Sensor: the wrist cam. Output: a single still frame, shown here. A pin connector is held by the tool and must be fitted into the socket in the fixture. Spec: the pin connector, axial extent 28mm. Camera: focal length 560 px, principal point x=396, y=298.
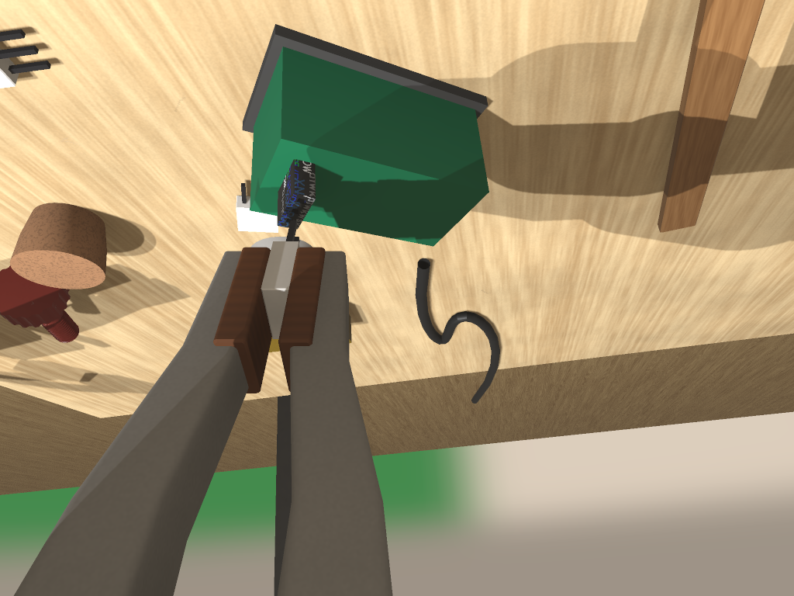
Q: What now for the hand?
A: Tilt the pin connector's back end 7° right and 20° away from the camera, pivoting on its tip. Turn it 26° clockwise, as seen from its back end. Move the pin connector 0.7 mm away from the camera. Then guide it straight in.

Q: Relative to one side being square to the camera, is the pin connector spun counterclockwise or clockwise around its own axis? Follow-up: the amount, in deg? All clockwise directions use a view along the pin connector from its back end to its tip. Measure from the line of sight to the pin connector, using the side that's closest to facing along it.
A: Counterclockwise, 16°

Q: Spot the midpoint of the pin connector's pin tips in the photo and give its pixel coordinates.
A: x=296, y=238

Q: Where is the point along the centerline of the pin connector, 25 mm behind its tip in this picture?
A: x=282, y=306

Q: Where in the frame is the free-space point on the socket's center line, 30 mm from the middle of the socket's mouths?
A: x=295, y=315

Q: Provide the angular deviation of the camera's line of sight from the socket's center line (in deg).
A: 56°

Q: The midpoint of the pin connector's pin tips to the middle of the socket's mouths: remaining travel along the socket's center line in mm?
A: 8.6 mm

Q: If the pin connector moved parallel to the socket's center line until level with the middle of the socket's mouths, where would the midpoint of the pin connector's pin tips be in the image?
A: x=296, y=211

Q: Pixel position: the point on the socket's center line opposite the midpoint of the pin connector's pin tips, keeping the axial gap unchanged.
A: x=295, y=240
